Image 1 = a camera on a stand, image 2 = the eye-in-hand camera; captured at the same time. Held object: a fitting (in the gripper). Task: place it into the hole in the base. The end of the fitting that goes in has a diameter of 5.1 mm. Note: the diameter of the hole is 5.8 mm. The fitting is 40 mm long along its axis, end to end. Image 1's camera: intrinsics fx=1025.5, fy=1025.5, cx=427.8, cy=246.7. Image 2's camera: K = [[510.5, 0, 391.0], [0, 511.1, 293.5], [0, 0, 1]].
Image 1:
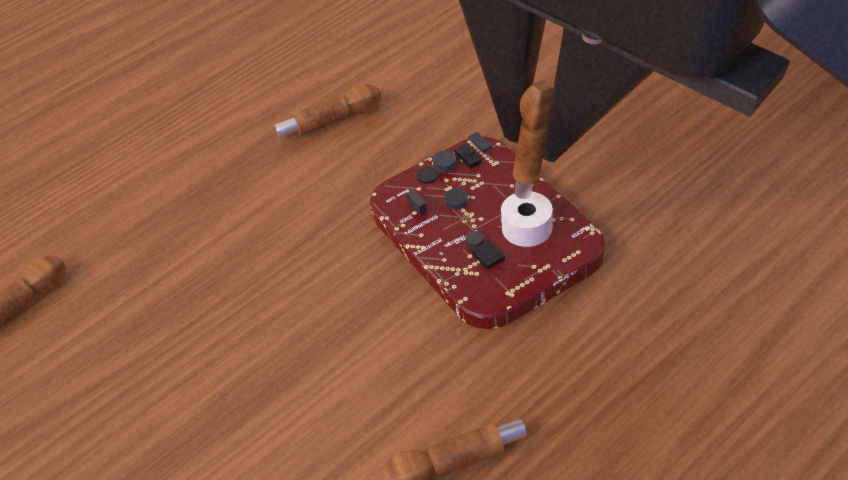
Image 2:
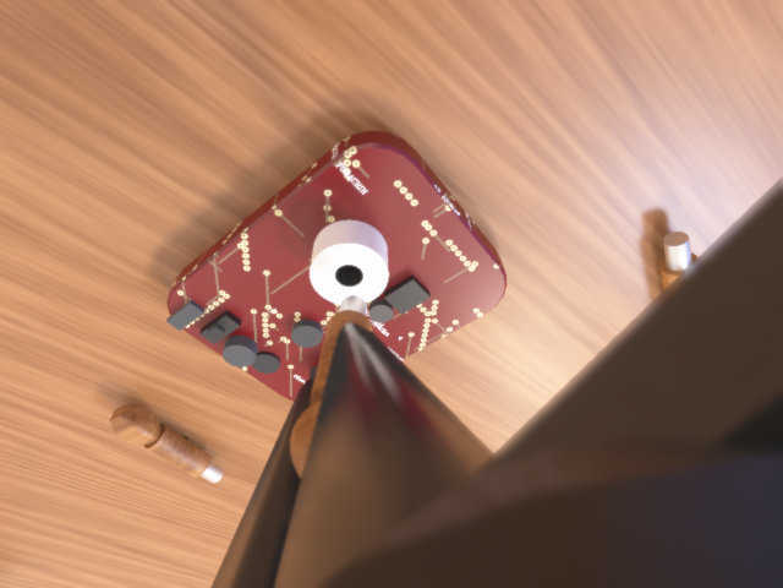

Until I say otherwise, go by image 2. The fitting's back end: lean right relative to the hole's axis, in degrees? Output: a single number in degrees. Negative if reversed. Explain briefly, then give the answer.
Tip at (353, 306)
10 mm back along its center line: (348, 337)
If it were straight, that would be at (352, 343)
The difference has a component of 4.2 px left
At about 5.76 px/mm, that's 4.2 / 5.76 = 0.7 mm
Its back end leans asin(0.7 / 10) = 4° that way, so its tip points right
Answer: -4

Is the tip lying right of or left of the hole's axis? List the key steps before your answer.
Tip at (353, 306), hole at (349, 275)
Gap along the axis ≈ 8.0 mm
Pushed straight in, it lands at (354, 279)
Its miss has a component of 5.8 px right
Scale that way ≈ 4.98 px/mm
Offset = 5.8 / 4.98 = 1.2 mm
Answer: Right

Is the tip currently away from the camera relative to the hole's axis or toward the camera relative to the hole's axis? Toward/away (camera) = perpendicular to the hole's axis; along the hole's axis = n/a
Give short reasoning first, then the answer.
Image 2: tip at (353, 306), hole at (349, 275)
Image 1: tip at (522, 193), hole at (526, 209)
Let g be the gap along the axis, d the offset away from image 2's camera, and s the offset to the right in image 2
s ≈ 1.2 mm
In image 2 it looks 5.7 mm out along the axis: 0.62 g + 0.79 d - 0.01 s = 5.7
In image 1 it looks -1.1 mm across the axis (right is positive): -0.99 d - 0.12 s = -1.1
Solving: g = 8.0 mm, d = 1.0 mm
Answer: Away

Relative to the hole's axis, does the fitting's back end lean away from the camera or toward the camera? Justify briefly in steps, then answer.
If it were straight, the fitting would be seen about 41° from end-on
It's seen about 33° from end-on
Its back end leans 41 - 33 = 8° toward the camera, so its tip points away from the camera
Answer: Toward
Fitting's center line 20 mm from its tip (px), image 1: (532, 142)
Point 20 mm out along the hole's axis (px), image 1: (525, 162)
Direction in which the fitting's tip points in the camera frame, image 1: [-0.07, 0.70, 0.71]
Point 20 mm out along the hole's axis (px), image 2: (345, 348)
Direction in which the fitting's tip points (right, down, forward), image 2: [0.03, -0.52, 0.85]
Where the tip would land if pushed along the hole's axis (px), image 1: (523, 211)
